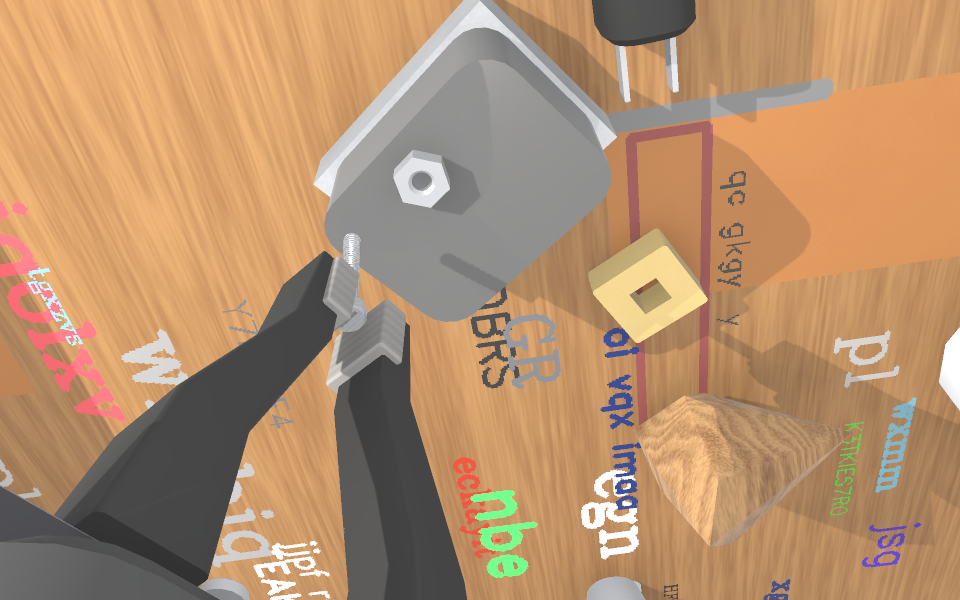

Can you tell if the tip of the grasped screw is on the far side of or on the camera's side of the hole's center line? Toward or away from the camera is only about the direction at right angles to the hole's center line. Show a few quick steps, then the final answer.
Tip at [352, 239], hole at [421, 183]
Gap along the axis ≈ 8.4 mm
Pushed straight in, it lands at [355, 222]
Its miss has a component of 47.8 px away from the camera
Scale that way ≈ 3.75 px/mm
Offset = 47.8 / 3.75 = 12.7 mm
=> Far side
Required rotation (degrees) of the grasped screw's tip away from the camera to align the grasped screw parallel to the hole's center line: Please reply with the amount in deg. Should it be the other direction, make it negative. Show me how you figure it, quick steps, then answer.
Tip at [352, 239]
10 mm back along its center line: [350, 265]
If it were straight, that would be at [347, 262]
The difference has a component of 2.4 px away from the camera
At about 3.81 px/mm, that's 2.4 / 3.81 = 0.6 mm
Its back end leans asin(0.6 / 10) = 3° that way, so its tip points towards the camera
=> 3
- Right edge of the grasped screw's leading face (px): [360, 240]
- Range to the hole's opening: 18.3 cm
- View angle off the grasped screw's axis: 34°
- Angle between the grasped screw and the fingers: 7°
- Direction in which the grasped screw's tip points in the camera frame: [-0.10, -0.62, 0.78]
